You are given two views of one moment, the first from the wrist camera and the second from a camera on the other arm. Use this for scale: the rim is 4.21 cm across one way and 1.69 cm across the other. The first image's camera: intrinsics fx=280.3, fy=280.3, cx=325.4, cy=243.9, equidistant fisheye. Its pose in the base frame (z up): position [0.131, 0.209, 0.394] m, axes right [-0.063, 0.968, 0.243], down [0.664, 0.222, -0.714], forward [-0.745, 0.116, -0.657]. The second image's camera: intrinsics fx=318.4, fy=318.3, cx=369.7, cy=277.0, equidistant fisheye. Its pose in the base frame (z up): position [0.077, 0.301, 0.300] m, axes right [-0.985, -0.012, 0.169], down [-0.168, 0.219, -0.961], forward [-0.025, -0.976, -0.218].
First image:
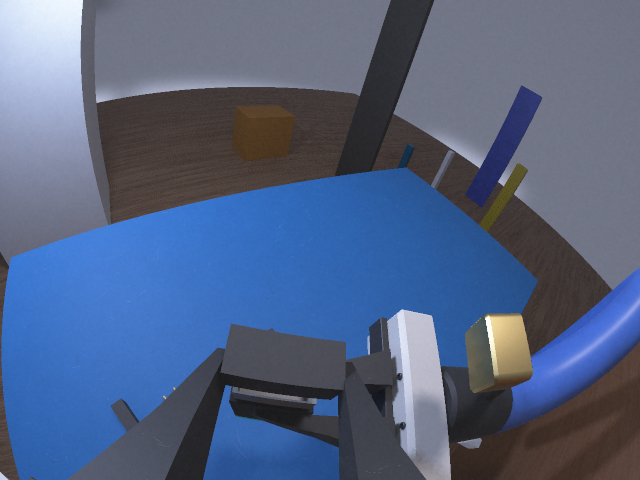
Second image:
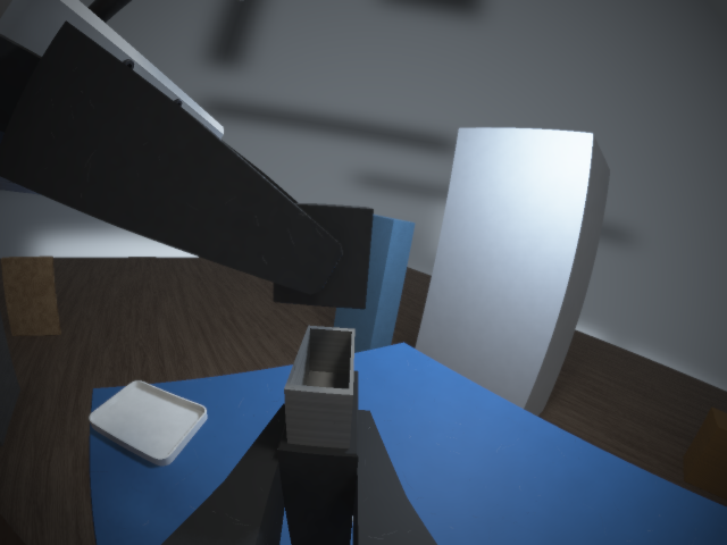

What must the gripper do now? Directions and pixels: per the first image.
It's lined up and straight, so slide it straight on.
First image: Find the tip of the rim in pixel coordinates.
x=276, y=383
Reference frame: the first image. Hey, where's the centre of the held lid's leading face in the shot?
x=280, y=372
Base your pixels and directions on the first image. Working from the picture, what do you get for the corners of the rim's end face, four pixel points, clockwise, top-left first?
x=237, y=360, x=318, y=373, x=316, y=404, x=232, y=392
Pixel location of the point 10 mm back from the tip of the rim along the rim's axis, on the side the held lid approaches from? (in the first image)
x=278, y=378
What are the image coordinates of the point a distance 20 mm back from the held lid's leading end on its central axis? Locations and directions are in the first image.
x=286, y=358
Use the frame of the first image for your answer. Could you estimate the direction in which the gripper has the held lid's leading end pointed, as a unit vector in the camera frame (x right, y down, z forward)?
[-0.24, 0.65, 0.72]
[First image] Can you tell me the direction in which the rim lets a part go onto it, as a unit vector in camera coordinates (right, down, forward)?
[-0.24, 0.65, 0.72]
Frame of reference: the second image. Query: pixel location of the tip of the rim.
x=326, y=353
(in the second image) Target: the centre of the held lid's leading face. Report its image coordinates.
x=328, y=280
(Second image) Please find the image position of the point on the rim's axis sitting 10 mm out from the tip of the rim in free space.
x=327, y=323
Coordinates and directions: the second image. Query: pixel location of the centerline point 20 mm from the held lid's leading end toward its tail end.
x=332, y=208
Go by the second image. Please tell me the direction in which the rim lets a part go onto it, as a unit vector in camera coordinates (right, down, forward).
[-0.08, 0.97, 0.23]
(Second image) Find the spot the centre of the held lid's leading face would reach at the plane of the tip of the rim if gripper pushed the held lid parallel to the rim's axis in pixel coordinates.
x=325, y=353
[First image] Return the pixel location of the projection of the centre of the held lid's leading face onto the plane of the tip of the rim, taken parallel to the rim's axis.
x=276, y=383
